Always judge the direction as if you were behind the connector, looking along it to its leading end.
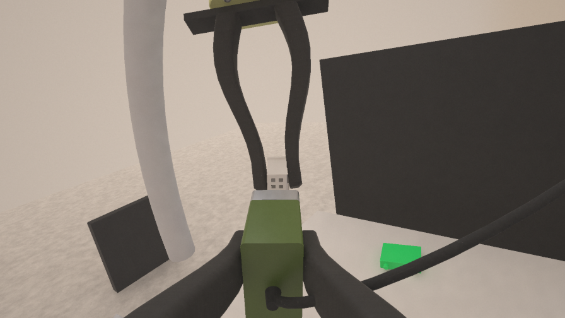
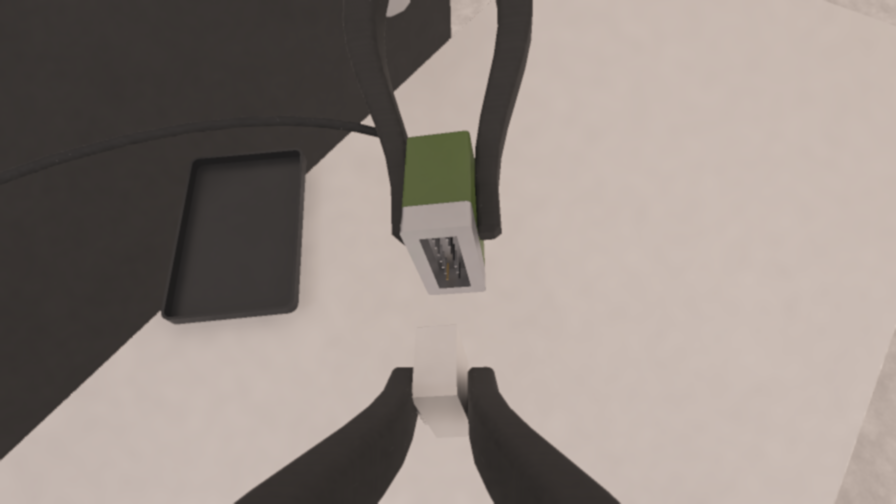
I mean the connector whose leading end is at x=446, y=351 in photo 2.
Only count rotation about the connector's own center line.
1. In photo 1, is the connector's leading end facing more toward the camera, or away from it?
Toward
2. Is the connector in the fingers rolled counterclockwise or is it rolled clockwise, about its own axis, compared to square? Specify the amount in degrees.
8 degrees counterclockwise
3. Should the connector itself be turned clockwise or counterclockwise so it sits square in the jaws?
Clockwise
